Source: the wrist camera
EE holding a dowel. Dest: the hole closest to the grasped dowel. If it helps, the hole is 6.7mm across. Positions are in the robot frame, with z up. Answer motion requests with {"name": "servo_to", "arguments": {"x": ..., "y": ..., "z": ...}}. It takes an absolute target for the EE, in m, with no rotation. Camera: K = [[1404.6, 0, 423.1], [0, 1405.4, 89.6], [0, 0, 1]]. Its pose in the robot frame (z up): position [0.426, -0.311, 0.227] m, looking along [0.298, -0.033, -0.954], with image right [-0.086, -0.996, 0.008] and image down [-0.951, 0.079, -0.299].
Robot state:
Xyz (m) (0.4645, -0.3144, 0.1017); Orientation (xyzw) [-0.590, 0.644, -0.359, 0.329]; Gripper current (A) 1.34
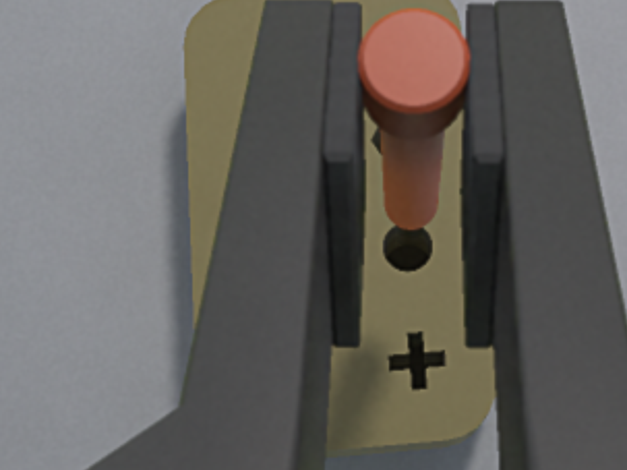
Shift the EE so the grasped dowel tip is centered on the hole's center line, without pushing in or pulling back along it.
{"name": "servo_to", "arguments": {"x": 0.4642, "y": -0.3139, "z": 0.1017}}
